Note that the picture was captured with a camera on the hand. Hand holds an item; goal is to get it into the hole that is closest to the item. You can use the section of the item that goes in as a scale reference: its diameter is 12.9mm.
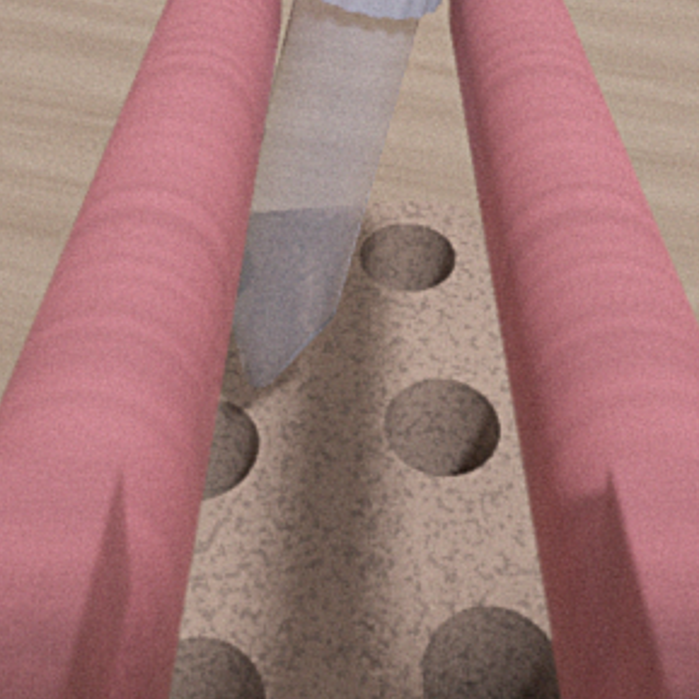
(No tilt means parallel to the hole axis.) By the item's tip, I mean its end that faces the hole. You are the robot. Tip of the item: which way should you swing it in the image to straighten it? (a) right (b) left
a

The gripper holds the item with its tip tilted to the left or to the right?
The tip is tilted to the left.

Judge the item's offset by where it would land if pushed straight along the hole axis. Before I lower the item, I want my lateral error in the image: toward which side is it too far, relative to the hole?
The right.

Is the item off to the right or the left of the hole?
It's off to the right.

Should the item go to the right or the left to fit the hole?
It should go to the left.

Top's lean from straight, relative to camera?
2° away from the camera.

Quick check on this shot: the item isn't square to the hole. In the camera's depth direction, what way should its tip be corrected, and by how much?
Away from the camera, 2°
